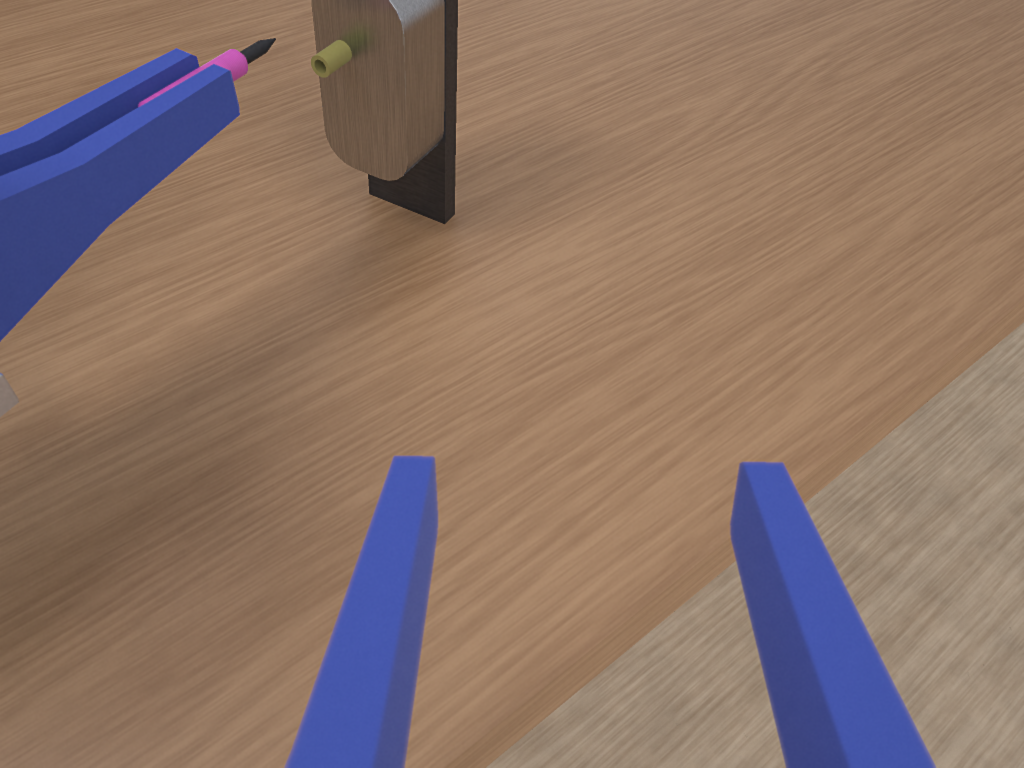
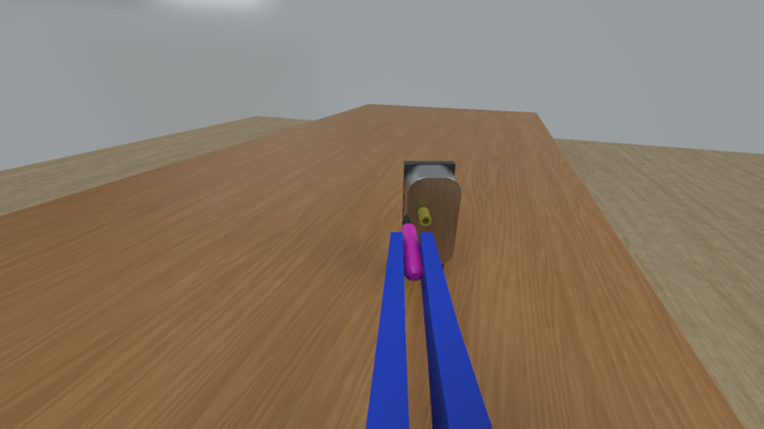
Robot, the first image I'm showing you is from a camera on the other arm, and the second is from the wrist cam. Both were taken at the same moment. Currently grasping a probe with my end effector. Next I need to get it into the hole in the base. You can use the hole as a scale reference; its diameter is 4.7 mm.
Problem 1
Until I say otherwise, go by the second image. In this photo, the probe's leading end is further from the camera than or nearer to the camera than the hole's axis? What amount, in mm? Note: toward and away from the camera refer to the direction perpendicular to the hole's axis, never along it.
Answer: nearer, 10 mm
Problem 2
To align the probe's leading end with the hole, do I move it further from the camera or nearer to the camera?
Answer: further
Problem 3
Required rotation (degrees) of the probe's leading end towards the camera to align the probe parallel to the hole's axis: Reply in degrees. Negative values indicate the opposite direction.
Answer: 1
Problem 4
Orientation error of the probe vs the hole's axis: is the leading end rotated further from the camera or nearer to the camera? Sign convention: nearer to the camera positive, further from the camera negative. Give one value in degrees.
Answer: -1
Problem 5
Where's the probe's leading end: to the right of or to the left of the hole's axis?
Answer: left
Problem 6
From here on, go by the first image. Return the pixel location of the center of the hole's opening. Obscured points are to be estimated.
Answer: (320, 66)
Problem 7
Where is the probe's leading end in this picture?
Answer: (275, 39)
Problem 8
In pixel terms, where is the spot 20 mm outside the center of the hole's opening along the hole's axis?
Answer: (281, 93)
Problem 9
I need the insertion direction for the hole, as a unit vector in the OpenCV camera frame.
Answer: [0.48, -0.63, 0.61]
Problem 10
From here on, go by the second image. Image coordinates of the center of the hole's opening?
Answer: (425, 221)
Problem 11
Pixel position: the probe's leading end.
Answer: (405, 214)
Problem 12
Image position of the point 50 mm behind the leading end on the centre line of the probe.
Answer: (413, 266)
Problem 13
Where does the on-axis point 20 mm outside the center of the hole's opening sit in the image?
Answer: (430, 238)
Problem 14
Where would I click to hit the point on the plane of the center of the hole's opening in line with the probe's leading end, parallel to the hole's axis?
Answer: (405, 211)
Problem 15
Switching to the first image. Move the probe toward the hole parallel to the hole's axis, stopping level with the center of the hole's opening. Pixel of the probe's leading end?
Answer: (284, 33)
